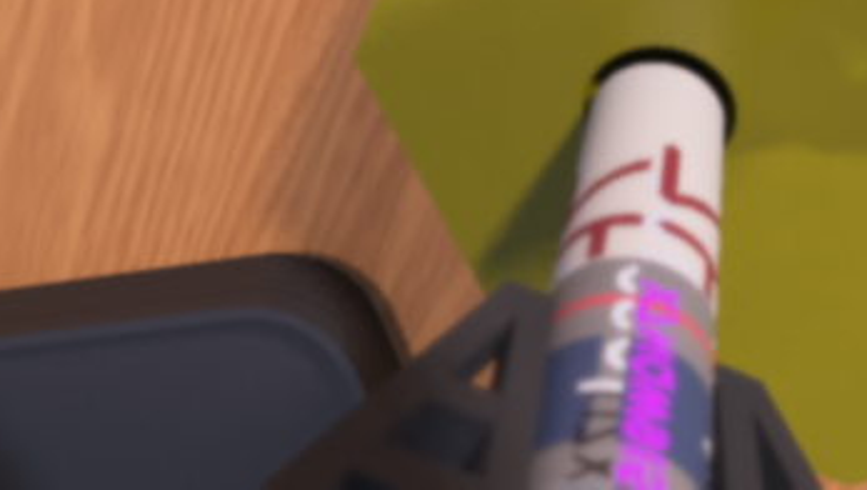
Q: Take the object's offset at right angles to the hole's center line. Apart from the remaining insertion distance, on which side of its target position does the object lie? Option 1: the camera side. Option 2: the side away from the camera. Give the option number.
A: 2
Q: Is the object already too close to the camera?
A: No
